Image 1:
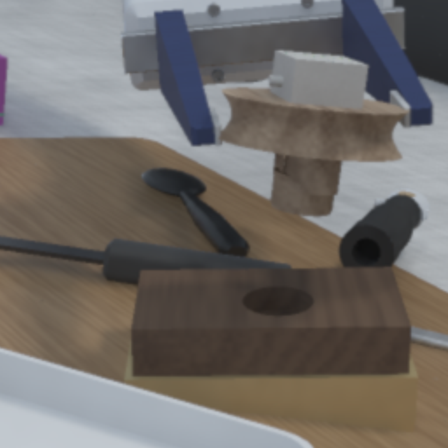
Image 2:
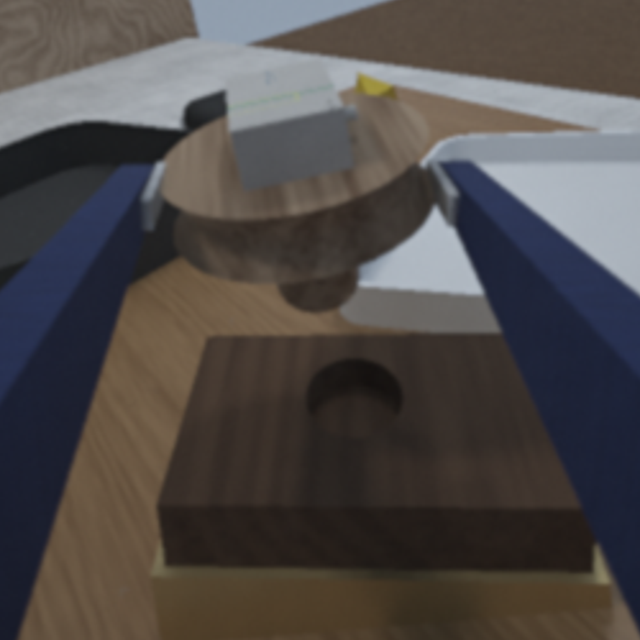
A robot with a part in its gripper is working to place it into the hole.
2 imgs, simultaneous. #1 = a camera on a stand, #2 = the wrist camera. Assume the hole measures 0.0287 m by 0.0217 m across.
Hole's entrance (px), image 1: (278, 300)
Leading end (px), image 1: (300, 209)
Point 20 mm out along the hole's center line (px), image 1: (278, 237)
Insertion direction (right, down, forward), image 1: [0.03, 0.92, 0.40]
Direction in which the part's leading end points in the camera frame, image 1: [-0.10, 0.95, 0.31]
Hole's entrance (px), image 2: (354, 395)
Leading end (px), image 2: (318, 279)
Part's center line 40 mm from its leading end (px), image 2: (283, 109)
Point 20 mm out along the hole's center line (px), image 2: (350, 316)
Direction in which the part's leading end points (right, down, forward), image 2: [0.19, 0.90, 0.38]
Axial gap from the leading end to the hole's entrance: 28.7 mm
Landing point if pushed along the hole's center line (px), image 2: (324, 393)
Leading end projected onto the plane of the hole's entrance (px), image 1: (299, 301)
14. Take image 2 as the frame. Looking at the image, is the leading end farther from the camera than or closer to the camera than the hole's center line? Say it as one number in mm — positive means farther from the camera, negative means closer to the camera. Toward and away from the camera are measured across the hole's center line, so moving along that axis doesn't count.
0.9
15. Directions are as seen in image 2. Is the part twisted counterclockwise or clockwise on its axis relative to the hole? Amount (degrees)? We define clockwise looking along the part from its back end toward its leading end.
Counterclockwise, 9°
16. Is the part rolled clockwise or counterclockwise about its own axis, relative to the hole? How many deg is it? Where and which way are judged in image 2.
Counterclockwise, 9°
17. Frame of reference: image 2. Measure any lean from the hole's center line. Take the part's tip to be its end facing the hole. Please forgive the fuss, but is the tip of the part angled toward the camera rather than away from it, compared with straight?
No
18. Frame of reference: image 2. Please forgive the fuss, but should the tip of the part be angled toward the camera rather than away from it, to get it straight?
Yes
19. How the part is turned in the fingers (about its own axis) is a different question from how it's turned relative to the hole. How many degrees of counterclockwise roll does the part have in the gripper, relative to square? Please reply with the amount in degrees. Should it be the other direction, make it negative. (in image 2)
5
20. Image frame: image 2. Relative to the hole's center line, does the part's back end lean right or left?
Left
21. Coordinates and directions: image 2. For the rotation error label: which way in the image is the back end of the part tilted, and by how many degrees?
Left, 7°
